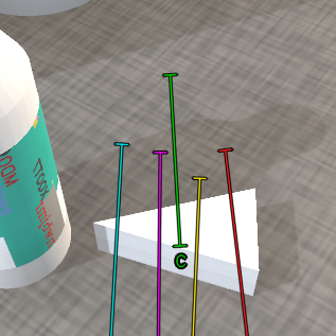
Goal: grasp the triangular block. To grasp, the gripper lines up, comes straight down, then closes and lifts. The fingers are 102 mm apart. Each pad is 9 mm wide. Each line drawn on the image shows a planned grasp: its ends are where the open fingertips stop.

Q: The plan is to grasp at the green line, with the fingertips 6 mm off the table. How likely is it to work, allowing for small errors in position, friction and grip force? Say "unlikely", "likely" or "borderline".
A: unlikely
